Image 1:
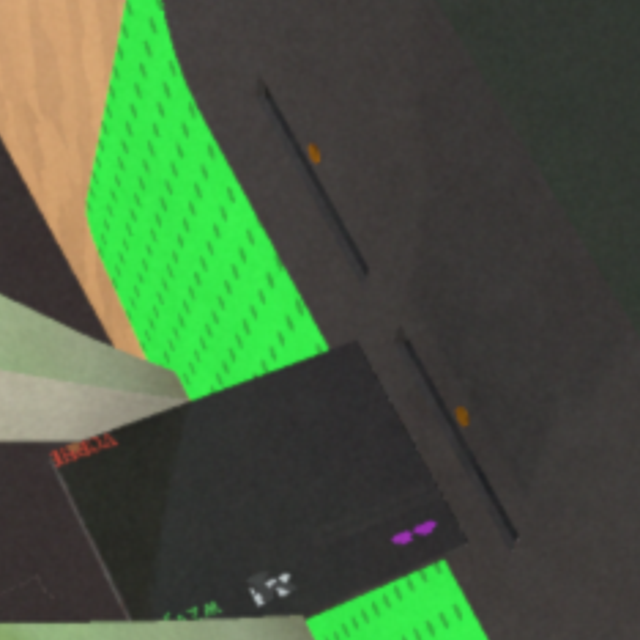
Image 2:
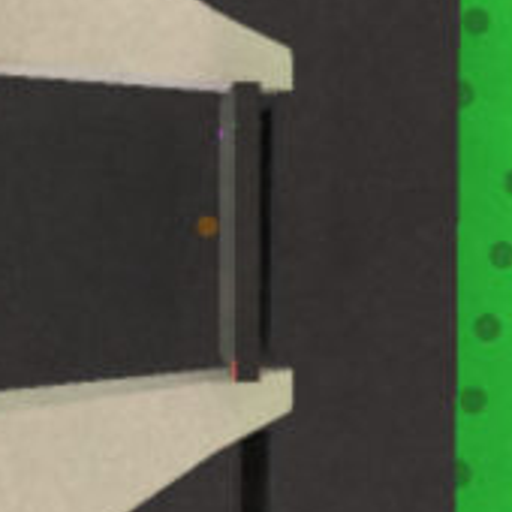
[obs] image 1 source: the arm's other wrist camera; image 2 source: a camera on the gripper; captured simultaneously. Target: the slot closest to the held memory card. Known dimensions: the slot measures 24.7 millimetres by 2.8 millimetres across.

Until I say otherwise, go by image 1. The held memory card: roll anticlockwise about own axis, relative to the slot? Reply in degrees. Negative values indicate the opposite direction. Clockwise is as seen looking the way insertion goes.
0
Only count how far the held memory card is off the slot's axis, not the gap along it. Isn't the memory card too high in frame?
Yes
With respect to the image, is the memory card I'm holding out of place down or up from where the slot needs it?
up
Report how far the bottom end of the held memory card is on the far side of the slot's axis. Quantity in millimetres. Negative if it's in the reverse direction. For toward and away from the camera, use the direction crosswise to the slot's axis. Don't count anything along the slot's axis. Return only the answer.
-2.7
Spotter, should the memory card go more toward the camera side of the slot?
No
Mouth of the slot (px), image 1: (454, 437)
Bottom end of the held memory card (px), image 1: (410, 443)
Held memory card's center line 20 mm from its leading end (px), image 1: (224, 518)
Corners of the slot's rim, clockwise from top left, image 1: (401, 331), (515, 534), (509, 545), (396, 344)
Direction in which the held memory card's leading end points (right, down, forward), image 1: [0.84, -0.37, 0.40]
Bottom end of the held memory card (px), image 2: (230, 227)
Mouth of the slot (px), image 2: (257, 226)
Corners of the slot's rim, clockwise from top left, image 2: (244, 102), (272, 103), (270, 349), (242, 350)
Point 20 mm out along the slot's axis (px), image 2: (270, 228)
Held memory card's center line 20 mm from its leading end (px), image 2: (240, 230)
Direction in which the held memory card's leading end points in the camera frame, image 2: [-0.26, 0.00, 0.97]
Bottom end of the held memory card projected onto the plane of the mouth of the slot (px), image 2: (228, 227)
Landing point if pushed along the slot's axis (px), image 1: (459, 423)
